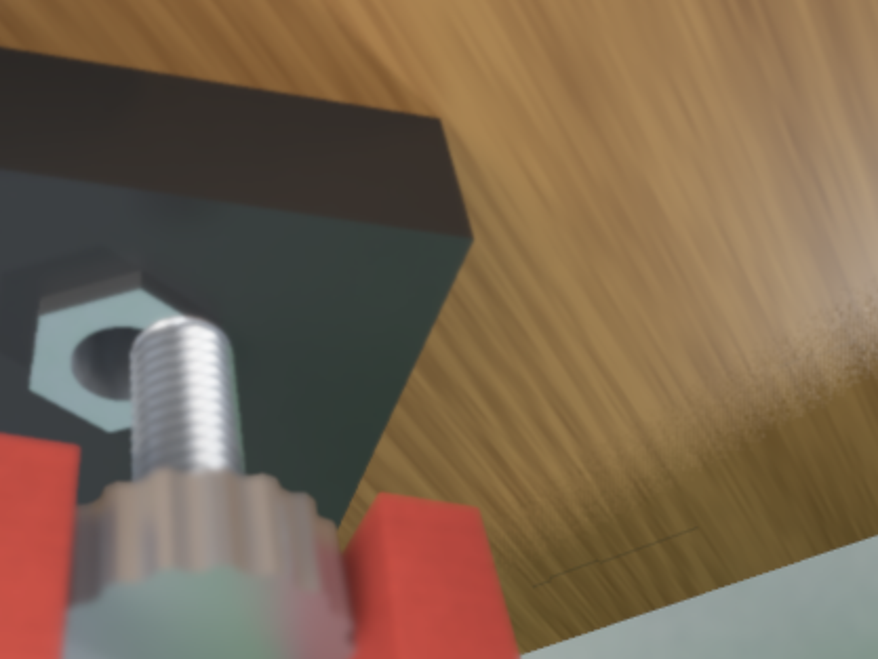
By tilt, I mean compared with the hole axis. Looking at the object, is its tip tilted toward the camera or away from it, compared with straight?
away

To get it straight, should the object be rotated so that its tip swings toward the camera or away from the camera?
Toward the camera

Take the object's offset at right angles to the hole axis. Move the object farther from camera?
Yes

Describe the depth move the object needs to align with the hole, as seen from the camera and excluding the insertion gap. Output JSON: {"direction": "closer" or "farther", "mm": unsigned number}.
{"direction": "farther", "mm": 9.7}

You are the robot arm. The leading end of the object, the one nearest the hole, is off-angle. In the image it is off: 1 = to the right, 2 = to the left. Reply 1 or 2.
2

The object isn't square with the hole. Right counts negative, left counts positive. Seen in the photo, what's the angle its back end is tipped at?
-1.7°

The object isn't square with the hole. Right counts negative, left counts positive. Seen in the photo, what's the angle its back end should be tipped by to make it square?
1.7°

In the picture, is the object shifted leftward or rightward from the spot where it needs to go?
It's shifted rightward.
